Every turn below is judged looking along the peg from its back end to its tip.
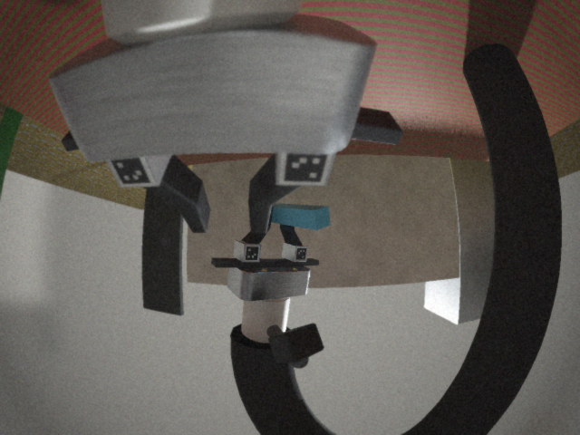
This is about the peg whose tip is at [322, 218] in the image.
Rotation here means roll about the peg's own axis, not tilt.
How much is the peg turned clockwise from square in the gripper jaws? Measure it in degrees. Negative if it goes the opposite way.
19
